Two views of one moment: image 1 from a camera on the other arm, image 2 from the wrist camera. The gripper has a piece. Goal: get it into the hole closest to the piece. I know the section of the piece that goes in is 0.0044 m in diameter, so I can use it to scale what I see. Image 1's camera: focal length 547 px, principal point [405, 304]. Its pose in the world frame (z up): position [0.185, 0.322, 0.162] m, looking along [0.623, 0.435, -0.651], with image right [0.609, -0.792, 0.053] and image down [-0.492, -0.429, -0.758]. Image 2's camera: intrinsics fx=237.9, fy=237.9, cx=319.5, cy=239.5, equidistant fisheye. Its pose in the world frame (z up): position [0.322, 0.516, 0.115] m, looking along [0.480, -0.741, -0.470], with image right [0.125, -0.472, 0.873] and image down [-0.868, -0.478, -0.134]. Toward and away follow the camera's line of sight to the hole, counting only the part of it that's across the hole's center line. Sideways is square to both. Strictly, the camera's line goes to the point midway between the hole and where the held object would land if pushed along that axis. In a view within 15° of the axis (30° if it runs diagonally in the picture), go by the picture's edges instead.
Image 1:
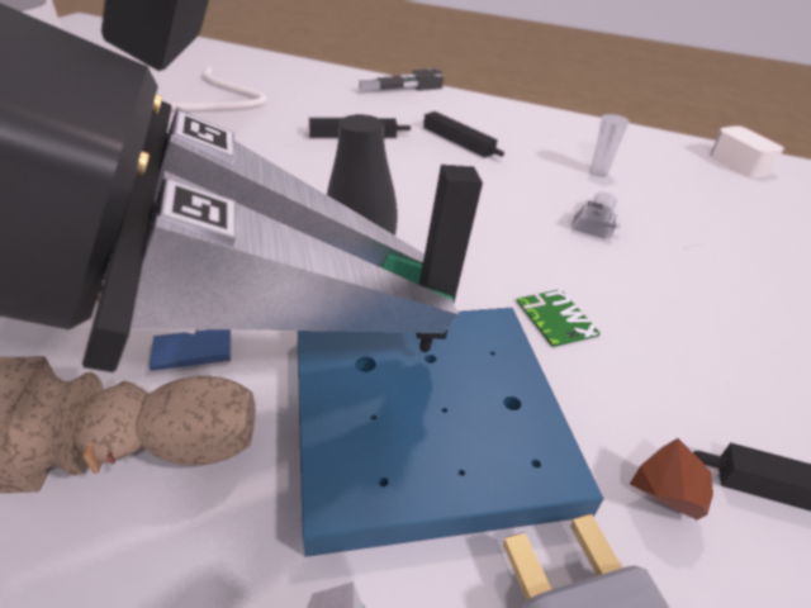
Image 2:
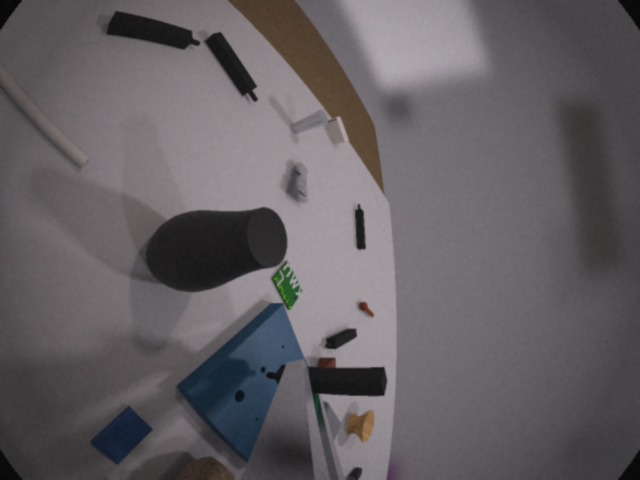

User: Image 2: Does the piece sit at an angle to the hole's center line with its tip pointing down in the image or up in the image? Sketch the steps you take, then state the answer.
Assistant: Tip at [267, 374]
50 mm back along its center line: [345, 381]
If it were straight, that would be at [343, 389]
The difference has a component of 8.4 px up in the image
At about 1.86 px/mm, that's 8.4 / 1.86 = 4.5 mm
Its back end leans asin(4.5 / 50) = 5° that way, so its tip points down in the image
Answer: down

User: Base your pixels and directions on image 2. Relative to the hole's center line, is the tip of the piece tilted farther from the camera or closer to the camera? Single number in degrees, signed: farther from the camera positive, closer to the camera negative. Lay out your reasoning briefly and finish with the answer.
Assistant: If it were straight, the piece would be seen about 50° from end-on
It's seen about 52° from end-on
Its back end leans 52 - 50 = 2° farther from the camera, so its tip points closer to the camera
Answer: -2

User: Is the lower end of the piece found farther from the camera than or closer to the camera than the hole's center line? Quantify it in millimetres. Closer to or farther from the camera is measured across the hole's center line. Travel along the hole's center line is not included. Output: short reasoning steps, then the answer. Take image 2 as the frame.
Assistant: Image 2: tip at [267, 374], hole at [263, 369]
Image 1: tip at [424, 349], hole at [430, 358]
Let g be the gap along the axis, d the offset away from image 2's camera, and s the offset downward in image 2
s ≈ 2.5 mm
In image 2 it looks 3.4 mm out along the axis: 0.76 g + 0.65 d - 0.01 s = 3.4
In image 1 it looks 3.1 mm out along the axis: 0.69 g - 0.43 d - 0.57 s = 3.1
Solving: g = 5.7 mm, d = -1.4 mm
Answer: 1.4 mm closer

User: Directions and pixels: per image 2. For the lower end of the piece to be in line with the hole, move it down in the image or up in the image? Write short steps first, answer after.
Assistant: Tip at [267, 374], hole at [263, 369]
Gap along the axis ≈ 5.6 mm
Pushed straight in, it lands at [260, 373]
Its miss has a component of 3.7 px down in the image
Scale that way ≈ 1.5 px/mm
Offset = 3.7 / 1.5 = 2.5 mm
Answer: up
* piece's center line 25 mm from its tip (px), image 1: [435, 296]
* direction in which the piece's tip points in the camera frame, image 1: [-0.13, 0.78, 0.61]
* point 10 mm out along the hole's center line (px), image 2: [275, 372]
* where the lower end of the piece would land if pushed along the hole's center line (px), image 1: [423, 360]

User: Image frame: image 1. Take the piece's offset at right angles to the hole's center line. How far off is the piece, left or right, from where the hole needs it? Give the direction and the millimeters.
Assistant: 2.5 mm left

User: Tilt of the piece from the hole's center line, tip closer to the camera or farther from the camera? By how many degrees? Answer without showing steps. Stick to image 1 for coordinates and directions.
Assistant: 3° closer

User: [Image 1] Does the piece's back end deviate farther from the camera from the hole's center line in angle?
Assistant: yes
